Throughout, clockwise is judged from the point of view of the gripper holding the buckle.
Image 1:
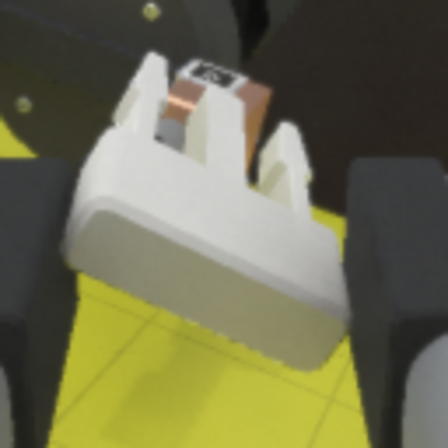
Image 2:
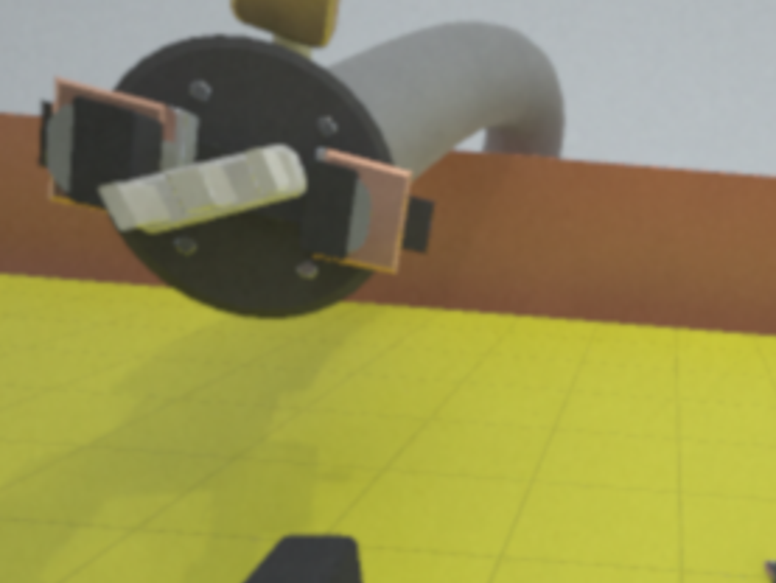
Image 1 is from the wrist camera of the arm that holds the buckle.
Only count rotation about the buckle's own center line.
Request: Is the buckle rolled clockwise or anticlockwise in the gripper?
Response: Clockwise
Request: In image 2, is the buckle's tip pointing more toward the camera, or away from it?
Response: Toward
